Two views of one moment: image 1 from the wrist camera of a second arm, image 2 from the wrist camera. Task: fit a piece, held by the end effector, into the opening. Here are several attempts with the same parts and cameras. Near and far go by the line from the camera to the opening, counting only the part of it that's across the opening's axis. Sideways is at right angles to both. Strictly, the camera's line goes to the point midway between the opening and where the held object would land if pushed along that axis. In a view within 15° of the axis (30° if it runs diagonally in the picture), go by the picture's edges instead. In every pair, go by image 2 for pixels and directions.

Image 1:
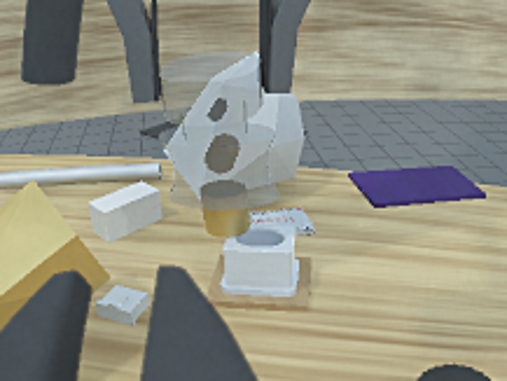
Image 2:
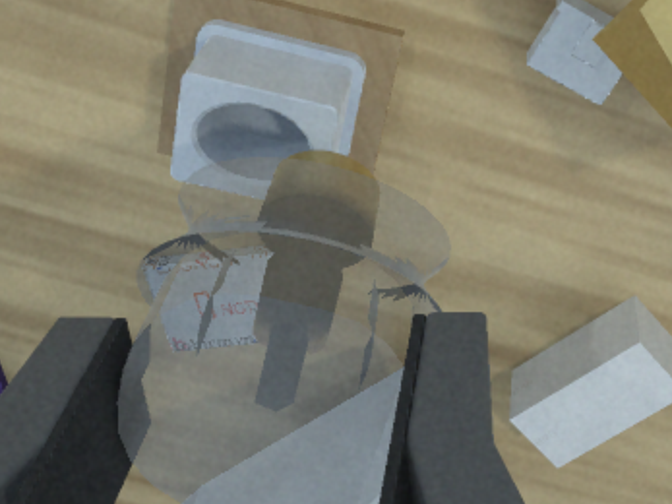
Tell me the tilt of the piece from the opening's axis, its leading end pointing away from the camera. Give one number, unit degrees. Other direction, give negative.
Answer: 6
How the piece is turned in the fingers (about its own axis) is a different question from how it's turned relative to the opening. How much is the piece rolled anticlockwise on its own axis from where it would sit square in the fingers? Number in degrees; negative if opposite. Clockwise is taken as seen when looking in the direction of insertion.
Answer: -18
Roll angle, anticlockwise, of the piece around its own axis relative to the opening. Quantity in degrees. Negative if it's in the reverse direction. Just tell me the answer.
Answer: -2
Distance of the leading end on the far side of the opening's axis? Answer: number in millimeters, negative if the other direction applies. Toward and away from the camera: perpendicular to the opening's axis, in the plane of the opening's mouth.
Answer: 1.2

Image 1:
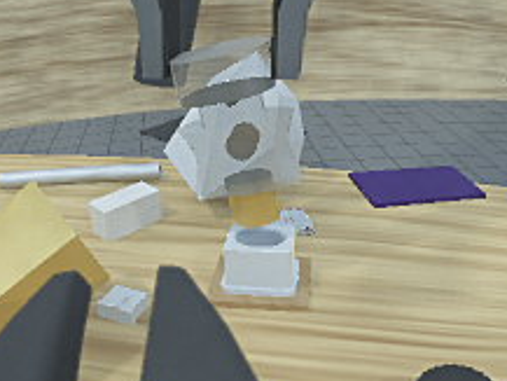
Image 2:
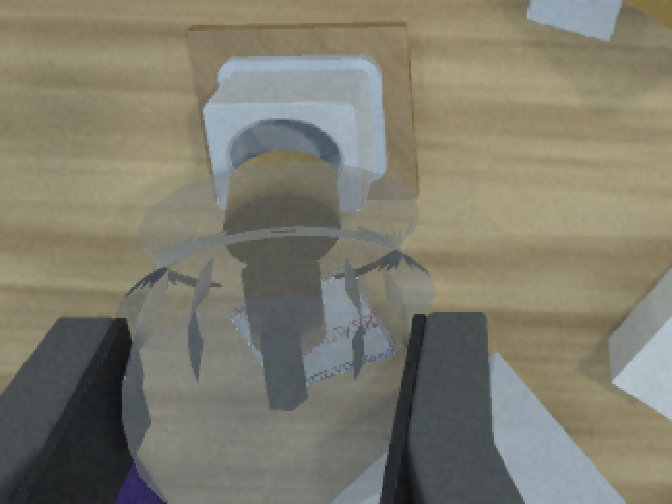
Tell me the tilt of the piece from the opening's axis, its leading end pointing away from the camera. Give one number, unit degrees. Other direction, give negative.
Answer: 6
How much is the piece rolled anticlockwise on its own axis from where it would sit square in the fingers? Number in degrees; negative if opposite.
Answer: 0
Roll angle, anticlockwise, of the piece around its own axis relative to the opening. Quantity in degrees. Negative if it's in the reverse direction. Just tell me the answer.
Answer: 0
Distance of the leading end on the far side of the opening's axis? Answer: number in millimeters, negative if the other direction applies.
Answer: 0.9

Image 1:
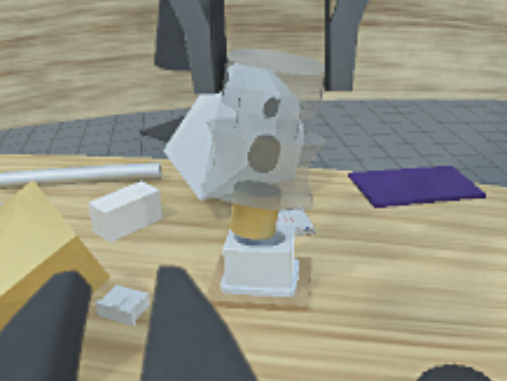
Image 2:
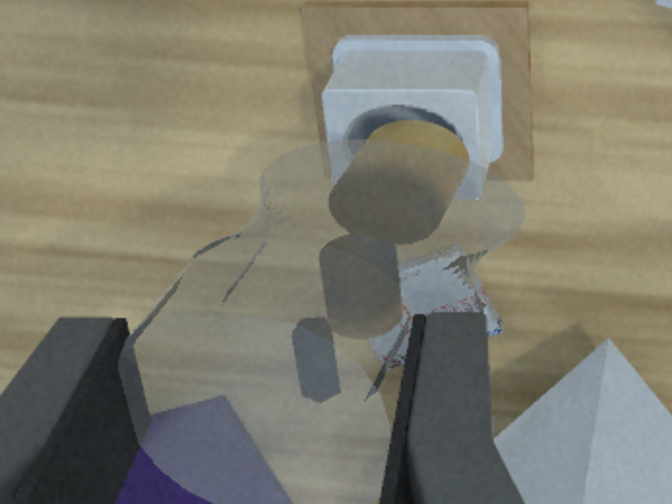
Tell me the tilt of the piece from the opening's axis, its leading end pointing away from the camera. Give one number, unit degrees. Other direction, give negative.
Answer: -4
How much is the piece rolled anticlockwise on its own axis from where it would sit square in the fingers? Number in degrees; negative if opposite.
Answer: 0
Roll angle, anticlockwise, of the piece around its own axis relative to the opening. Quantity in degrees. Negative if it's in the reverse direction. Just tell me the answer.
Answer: 0
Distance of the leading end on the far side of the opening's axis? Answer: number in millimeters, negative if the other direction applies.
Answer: -1.2

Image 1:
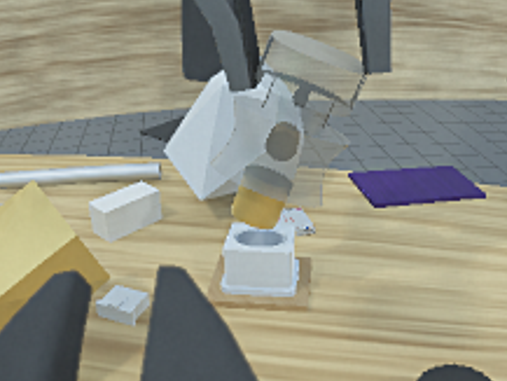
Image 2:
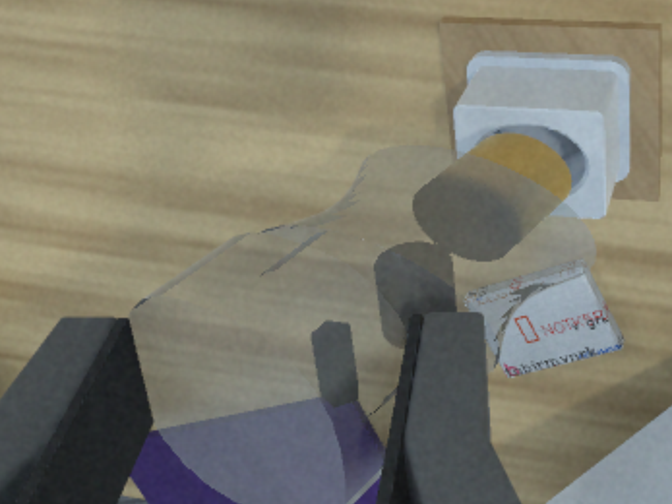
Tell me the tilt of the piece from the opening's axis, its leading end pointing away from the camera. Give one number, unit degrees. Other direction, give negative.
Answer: -9
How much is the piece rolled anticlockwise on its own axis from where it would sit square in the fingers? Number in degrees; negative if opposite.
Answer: 0
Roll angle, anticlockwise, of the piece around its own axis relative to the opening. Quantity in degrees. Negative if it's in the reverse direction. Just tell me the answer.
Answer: -1
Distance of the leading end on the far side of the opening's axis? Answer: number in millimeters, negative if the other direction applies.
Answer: -5.8

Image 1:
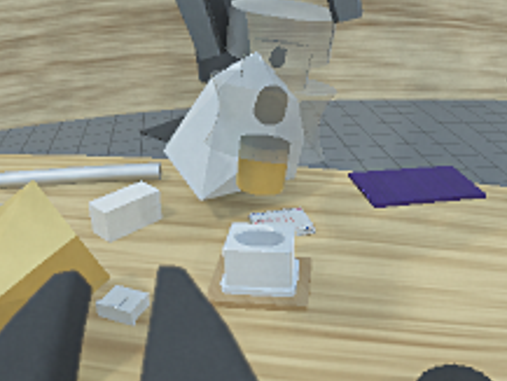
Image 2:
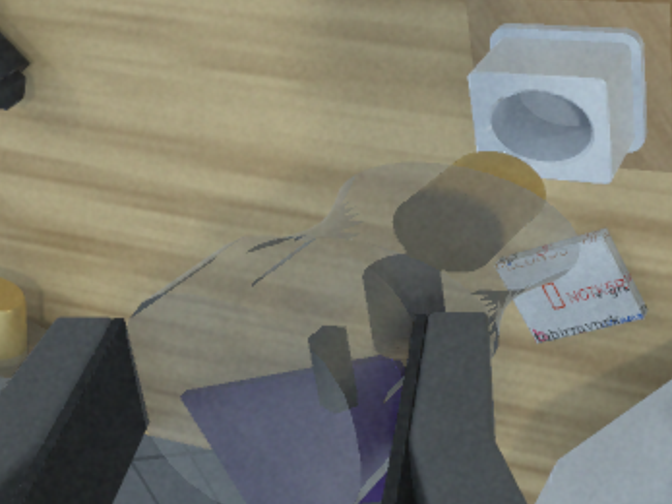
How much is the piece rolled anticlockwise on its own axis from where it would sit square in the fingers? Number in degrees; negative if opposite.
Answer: 3
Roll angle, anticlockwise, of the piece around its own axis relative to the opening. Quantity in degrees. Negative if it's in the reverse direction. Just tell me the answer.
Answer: 1
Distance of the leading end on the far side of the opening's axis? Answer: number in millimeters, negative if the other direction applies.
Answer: 0.0
